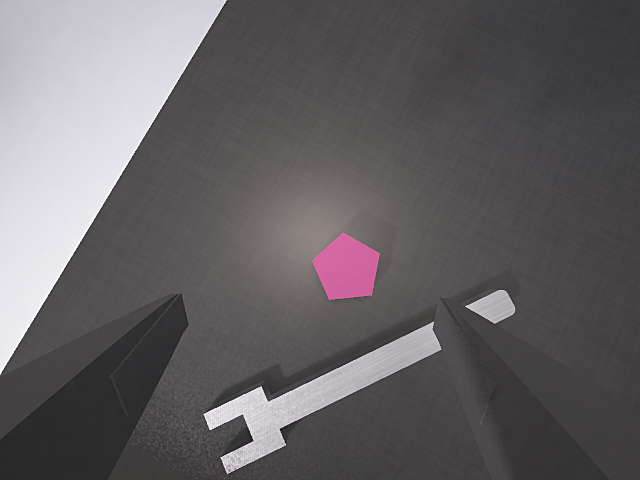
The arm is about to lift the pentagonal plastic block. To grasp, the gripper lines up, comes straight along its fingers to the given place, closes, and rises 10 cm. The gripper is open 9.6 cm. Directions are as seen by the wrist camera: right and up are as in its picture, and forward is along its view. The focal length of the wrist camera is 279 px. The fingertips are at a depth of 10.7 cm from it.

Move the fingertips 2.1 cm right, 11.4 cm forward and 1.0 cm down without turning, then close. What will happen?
It's held firmly, and lifts cleanly.

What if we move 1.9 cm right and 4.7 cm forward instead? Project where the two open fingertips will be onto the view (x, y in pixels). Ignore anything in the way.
(260, 288) and (434, 290)
